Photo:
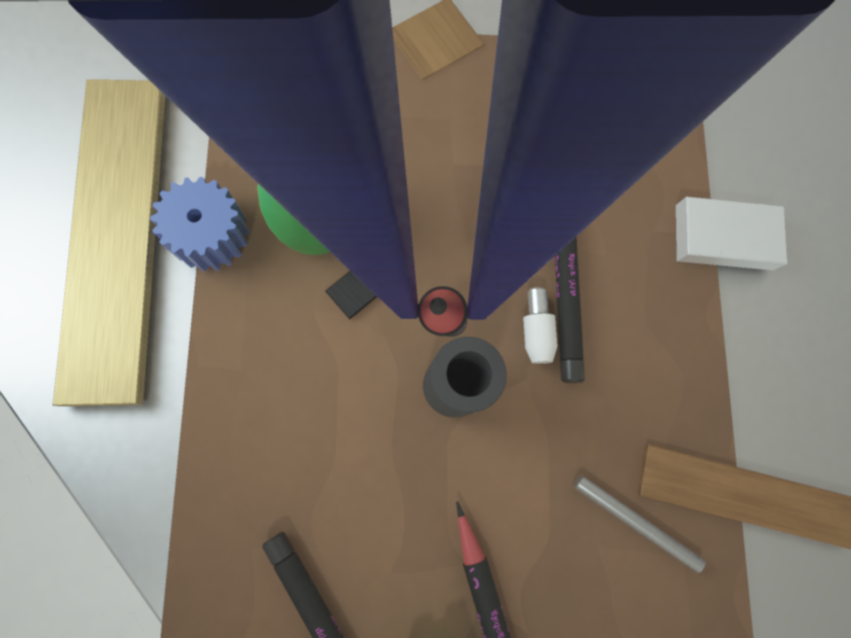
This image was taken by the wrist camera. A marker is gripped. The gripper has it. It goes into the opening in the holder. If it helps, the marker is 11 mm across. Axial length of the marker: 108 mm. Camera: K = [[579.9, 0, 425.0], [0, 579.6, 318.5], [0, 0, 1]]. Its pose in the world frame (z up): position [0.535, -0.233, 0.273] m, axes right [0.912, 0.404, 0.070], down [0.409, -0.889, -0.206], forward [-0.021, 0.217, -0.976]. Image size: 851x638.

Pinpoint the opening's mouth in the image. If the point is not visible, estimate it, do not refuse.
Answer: (469, 373)
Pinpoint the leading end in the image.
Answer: (452, 321)
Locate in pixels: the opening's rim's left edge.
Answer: (446, 373)
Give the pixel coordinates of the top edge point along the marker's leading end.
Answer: (451, 309)
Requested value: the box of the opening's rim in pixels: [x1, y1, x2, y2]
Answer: [446, 351, 492, 397]
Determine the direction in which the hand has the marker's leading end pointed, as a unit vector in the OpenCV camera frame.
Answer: [0.07, 0.03, 1.00]
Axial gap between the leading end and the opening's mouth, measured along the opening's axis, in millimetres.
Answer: Hard to tell from nearly end-on: probably 11 to 35 mm. A side view would help.
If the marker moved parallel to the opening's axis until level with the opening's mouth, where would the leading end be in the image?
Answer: (446, 332)
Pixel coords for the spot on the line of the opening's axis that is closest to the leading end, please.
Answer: (477, 367)
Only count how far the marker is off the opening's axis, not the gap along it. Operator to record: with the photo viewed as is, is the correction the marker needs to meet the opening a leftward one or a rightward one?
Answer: Rightward
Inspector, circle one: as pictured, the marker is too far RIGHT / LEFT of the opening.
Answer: Left
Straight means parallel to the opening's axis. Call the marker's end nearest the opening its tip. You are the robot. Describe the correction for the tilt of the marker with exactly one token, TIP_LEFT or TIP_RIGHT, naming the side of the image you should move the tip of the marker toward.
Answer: TIP_LEFT
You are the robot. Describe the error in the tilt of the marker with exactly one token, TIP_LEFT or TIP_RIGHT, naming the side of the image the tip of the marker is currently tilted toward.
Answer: TIP_RIGHT
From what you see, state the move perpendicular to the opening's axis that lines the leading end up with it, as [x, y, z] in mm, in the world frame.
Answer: [14.8, -11.4, 0.0]
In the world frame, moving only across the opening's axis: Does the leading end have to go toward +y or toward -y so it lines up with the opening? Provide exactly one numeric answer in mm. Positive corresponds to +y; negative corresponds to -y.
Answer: -11
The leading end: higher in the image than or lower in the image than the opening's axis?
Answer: higher
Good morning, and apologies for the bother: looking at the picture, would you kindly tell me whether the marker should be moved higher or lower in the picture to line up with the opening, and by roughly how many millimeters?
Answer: Lower, by 16 mm
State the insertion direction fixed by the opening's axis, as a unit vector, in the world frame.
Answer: [0.00, 0.00, -1.00]
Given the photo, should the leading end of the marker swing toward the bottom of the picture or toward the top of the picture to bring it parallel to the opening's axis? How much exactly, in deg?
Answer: down, 10°
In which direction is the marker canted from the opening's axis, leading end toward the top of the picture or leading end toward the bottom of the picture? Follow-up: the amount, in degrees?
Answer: up, 10°
